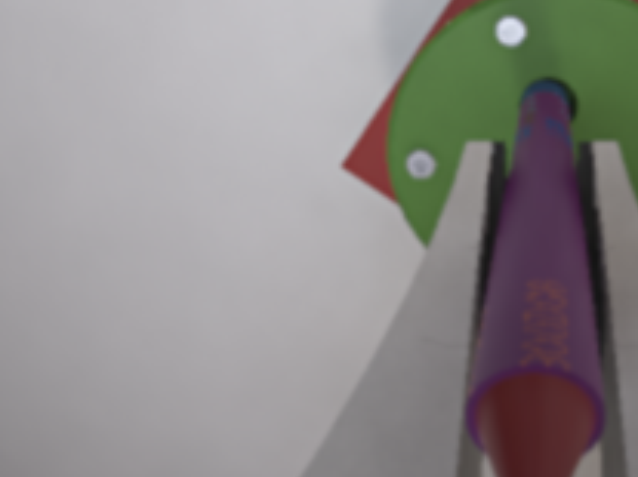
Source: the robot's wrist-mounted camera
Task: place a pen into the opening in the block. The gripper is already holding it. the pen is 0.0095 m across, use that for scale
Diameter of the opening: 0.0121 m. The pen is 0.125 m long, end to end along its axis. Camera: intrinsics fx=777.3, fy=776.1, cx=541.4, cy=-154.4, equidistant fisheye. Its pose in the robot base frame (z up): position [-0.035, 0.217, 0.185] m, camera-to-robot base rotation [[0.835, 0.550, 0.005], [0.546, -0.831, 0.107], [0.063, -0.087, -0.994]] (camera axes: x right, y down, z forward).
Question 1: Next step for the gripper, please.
It's lined up and straight, so slide it straight in.

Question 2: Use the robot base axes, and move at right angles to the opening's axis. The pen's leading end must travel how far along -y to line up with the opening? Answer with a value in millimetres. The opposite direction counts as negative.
0

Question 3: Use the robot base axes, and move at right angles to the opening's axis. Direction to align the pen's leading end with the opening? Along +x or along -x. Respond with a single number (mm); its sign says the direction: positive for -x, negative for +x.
-1

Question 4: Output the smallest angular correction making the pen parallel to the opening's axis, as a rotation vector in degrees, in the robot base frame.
[0, 0, 0]

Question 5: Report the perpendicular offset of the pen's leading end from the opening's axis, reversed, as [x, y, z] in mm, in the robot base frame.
[1.2, -0.3, 0.1]

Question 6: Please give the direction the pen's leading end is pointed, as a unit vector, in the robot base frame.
[0.08, 0.01, -1.00]
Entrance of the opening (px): (548, 105)
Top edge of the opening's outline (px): (548, 77)
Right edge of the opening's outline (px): (578, 105)
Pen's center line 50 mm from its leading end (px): (542, 171)
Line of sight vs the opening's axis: 12 deg

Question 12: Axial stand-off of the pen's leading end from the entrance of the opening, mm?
Unclear from nearly end-on: probably 0 to 11 mm. A side view would settle it.
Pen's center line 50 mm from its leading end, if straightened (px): (545, 170)
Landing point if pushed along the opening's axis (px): (544, 101)
